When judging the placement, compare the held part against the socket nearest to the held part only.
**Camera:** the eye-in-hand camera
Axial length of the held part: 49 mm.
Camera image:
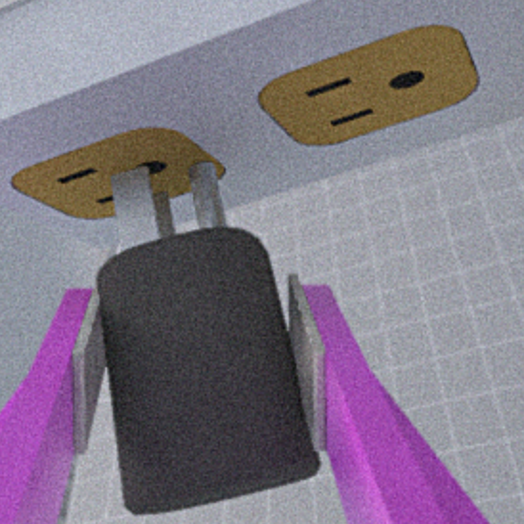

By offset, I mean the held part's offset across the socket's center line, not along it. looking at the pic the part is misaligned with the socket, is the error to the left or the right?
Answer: to the right
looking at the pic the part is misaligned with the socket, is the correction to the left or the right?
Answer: to the left
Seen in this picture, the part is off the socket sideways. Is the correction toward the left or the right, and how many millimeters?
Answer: Toward the left, 8 mm
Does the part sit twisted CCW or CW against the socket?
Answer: It sits twisted 11.4° CW.
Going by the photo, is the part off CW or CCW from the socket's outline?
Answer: It's off 11.4° CW.
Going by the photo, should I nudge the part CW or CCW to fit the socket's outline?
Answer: Nudge it 11.4° CCW.
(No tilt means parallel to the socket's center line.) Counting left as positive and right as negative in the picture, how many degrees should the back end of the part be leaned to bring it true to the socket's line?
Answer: 2.9°
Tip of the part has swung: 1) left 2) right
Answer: 1
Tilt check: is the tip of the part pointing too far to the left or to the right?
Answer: left
